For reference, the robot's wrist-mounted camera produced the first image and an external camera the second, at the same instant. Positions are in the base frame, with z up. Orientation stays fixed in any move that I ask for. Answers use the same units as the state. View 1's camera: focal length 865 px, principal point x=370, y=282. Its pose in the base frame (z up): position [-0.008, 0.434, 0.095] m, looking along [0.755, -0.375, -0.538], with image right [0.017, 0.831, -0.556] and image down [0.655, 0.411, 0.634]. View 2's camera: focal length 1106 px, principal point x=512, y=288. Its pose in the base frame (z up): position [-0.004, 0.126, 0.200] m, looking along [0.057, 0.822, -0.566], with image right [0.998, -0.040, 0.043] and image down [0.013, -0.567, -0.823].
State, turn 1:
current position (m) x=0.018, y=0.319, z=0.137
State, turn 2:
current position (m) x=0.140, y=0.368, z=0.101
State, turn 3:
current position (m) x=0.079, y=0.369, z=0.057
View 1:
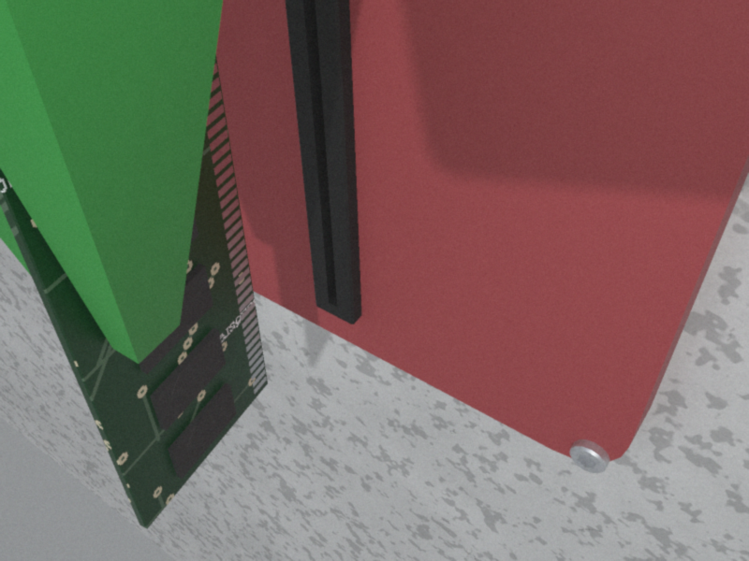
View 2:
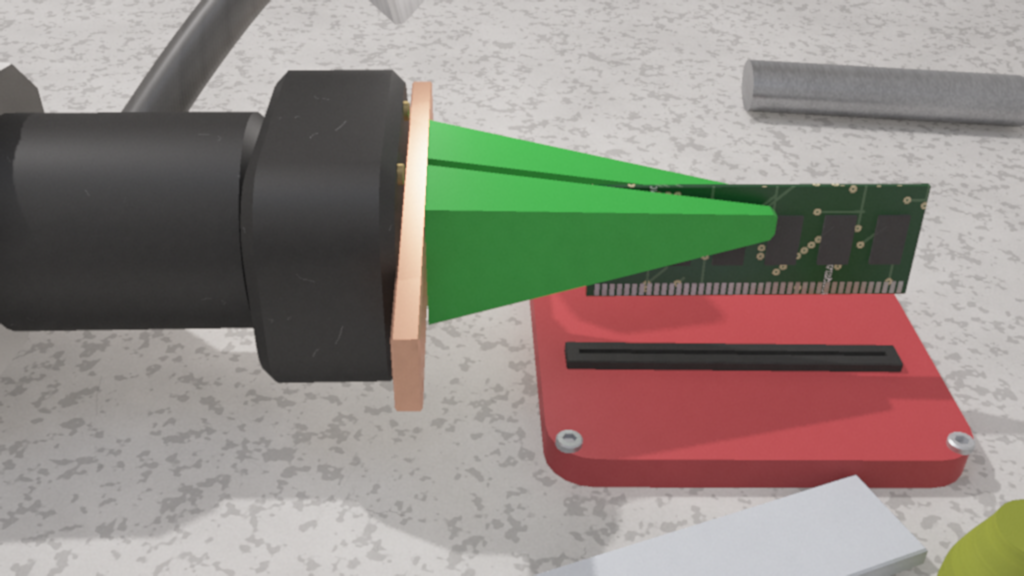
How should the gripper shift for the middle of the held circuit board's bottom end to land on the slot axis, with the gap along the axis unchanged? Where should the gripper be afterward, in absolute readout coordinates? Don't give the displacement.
x=0.079, y=0.369, z=0.057

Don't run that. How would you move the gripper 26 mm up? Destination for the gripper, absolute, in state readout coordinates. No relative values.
x=0.079, y=0.369, z=0.083
